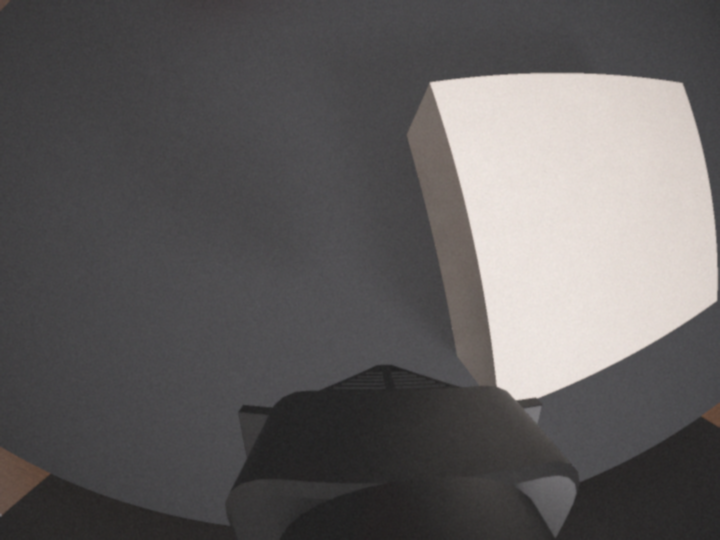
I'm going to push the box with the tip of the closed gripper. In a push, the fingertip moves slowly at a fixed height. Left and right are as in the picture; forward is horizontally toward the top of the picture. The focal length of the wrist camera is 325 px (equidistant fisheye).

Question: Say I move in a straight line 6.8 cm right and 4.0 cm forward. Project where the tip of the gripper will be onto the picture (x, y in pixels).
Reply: (522, 289)

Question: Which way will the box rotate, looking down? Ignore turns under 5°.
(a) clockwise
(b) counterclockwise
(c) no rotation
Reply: c

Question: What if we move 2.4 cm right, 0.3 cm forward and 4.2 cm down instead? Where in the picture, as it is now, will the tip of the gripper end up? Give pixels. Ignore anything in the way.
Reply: (420, 337)

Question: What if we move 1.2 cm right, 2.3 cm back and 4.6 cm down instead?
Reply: (398, 374)
